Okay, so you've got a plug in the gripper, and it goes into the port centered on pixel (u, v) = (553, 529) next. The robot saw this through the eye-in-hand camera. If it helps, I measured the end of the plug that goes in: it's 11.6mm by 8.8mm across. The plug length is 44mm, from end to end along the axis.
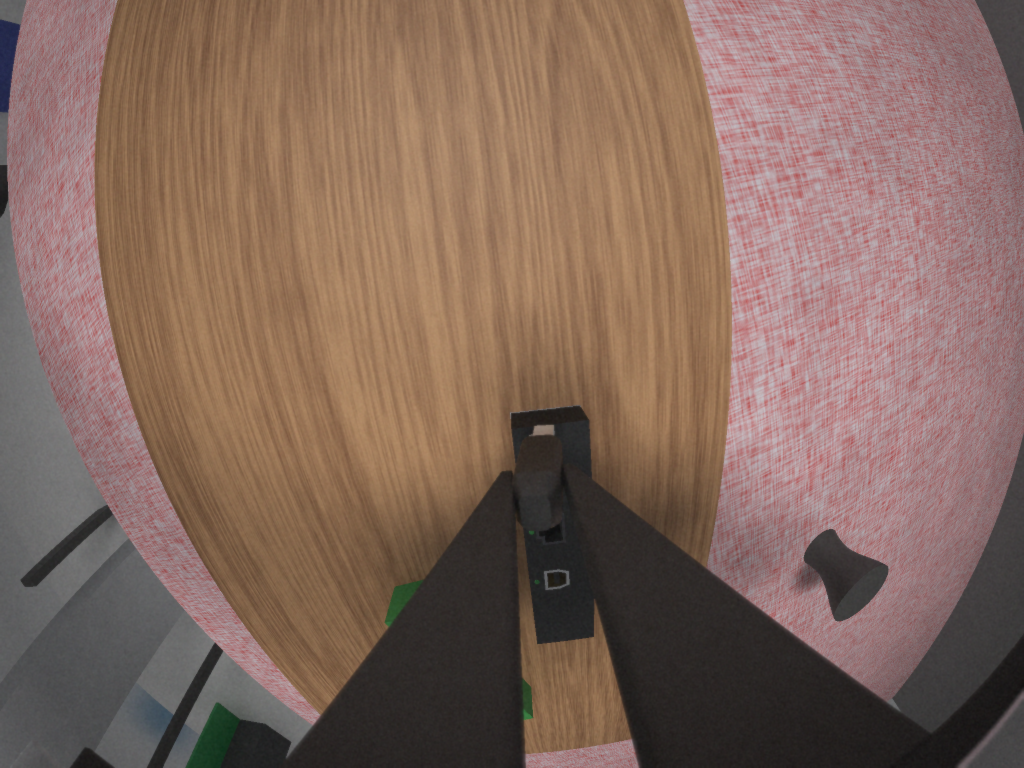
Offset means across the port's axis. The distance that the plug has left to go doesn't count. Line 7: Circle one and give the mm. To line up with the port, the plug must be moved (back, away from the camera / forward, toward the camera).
Back, away from the camera, 38.4 mm

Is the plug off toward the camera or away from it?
toward

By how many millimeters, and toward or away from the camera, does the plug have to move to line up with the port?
38.4 mm away from the camera.

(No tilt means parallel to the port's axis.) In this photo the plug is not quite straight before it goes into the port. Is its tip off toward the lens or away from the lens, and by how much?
Toward the lens, 3°

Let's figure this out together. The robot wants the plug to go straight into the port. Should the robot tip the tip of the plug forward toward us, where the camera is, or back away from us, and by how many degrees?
Back away from us, 3 degrees.

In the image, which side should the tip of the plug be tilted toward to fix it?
Left

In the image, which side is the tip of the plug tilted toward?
Right
